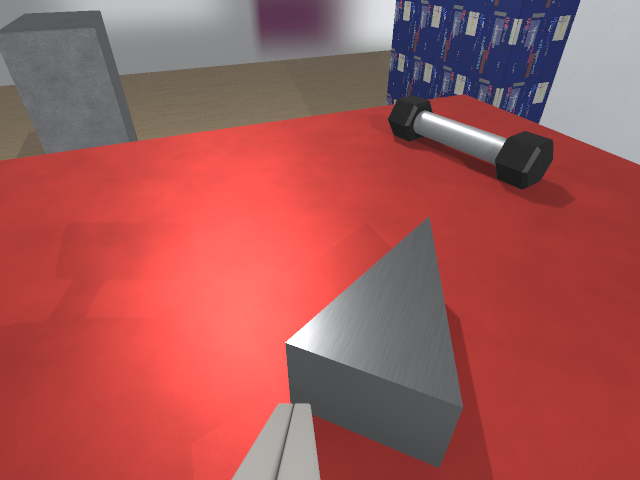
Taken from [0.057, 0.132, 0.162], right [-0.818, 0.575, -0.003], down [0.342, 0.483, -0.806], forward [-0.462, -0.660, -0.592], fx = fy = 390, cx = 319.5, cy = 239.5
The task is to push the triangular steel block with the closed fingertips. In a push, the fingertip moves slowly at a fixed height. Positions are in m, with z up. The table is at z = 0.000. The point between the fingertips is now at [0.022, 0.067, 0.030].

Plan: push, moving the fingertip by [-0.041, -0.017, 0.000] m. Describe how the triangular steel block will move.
It slides, and turns clockwise by about 10° (seen from above).

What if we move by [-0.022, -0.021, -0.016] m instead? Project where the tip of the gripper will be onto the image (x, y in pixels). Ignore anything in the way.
[313, 371]

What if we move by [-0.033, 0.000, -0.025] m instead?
[361, 407]

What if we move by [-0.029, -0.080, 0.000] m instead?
[259, 267]
